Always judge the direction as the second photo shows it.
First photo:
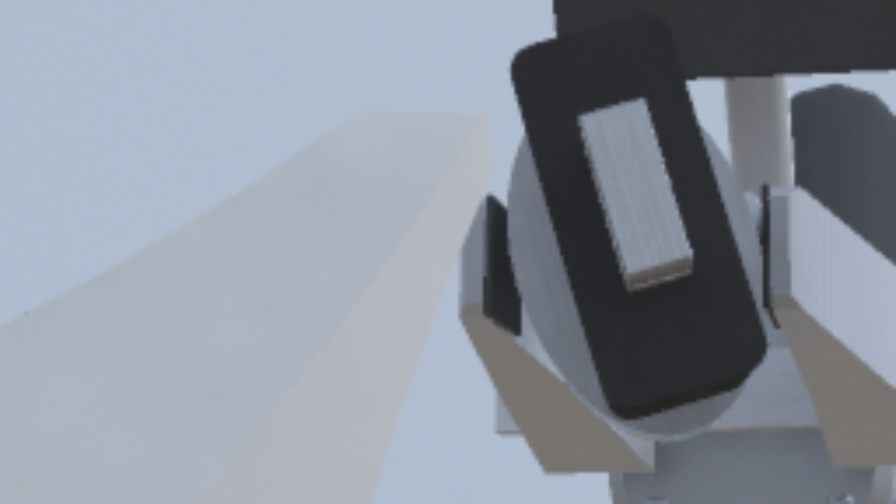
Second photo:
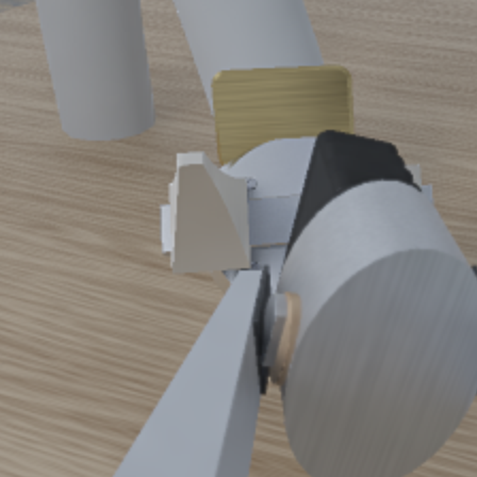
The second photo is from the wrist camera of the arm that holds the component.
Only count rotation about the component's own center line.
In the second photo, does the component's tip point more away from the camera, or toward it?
Away
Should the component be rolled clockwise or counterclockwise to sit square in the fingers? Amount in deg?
16° counterclockwise
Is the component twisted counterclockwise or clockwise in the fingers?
Clockwise
